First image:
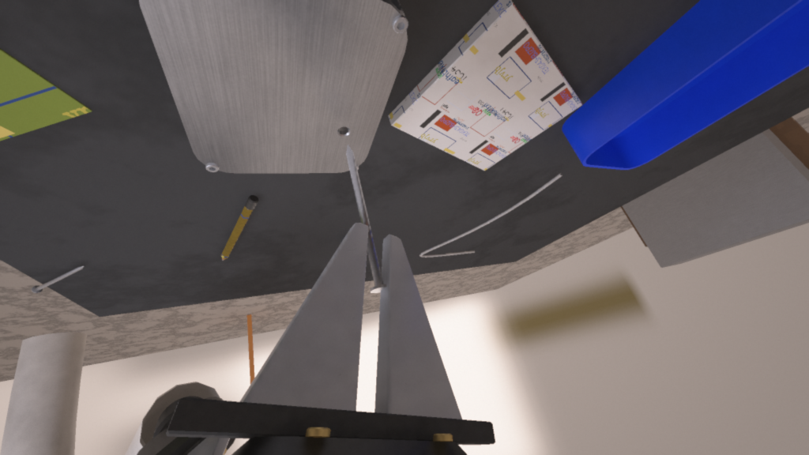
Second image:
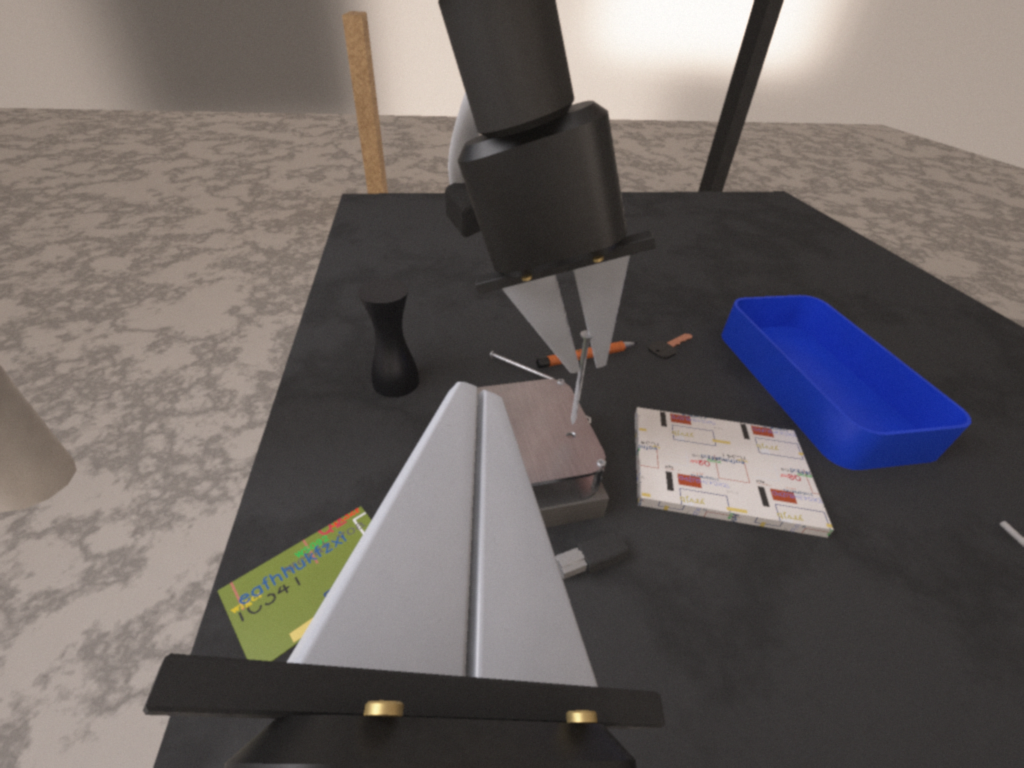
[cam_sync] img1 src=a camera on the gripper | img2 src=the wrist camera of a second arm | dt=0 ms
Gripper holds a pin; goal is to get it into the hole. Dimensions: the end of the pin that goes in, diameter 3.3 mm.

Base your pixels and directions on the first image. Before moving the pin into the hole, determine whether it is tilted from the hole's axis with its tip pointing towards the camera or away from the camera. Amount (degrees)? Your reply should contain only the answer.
1° away
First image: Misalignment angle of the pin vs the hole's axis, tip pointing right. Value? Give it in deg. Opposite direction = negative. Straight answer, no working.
0
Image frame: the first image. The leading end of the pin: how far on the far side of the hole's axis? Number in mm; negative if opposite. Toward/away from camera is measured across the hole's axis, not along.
-0.7
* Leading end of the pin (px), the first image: (347, 145)
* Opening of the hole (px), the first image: (343, 131)
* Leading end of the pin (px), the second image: (572, 424)
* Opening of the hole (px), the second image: (570, 435)
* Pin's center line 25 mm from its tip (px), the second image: (577, 394)
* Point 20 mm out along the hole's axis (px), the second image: (575, 412)
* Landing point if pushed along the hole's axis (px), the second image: (570, 434)
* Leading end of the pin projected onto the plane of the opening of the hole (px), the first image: (344, 130)
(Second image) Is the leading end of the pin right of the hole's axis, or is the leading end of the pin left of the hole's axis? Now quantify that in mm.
0.2 mm left
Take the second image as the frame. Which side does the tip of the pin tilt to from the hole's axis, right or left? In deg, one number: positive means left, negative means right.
-1
